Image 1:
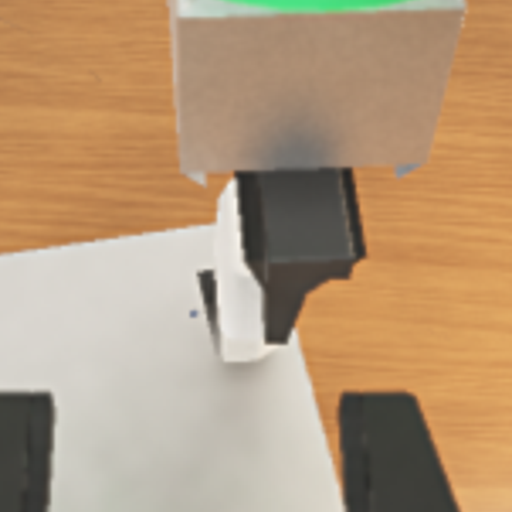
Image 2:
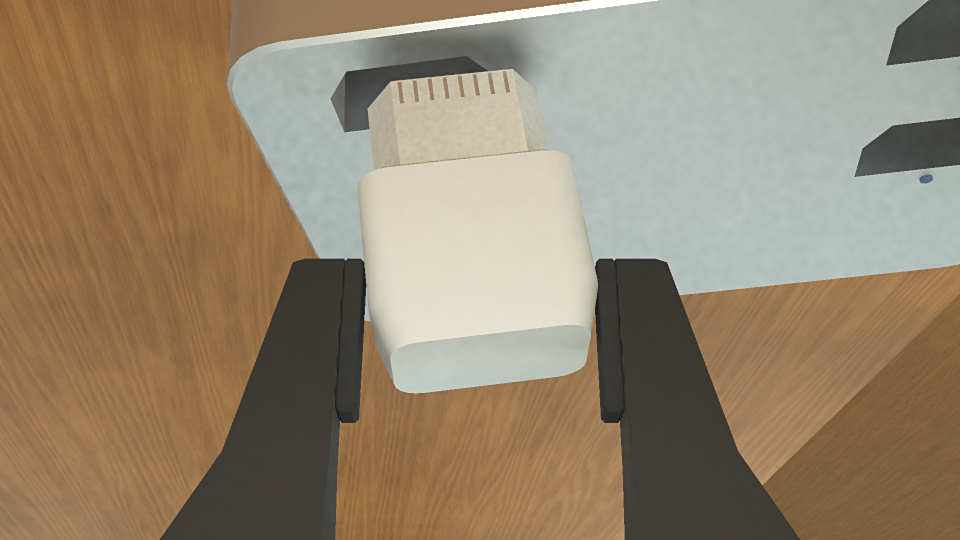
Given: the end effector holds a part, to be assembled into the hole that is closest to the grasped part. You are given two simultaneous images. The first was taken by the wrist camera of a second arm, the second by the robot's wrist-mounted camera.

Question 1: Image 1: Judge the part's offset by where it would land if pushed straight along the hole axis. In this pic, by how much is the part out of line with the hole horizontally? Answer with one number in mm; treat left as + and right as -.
-3.4 mm

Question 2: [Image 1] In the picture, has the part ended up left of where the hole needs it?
No

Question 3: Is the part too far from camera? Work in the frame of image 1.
No

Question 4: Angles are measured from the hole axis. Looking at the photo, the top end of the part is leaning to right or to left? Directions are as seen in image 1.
right

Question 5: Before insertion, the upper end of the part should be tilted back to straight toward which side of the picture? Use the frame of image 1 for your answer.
Left

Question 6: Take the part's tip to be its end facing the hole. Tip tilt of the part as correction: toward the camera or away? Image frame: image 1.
As correction, the tip should be tilted 4.4° toward the camera.

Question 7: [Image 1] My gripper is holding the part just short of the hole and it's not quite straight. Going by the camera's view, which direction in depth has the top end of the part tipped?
Toward the camera

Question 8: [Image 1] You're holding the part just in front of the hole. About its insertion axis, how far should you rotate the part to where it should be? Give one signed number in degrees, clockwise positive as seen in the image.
-7.8°
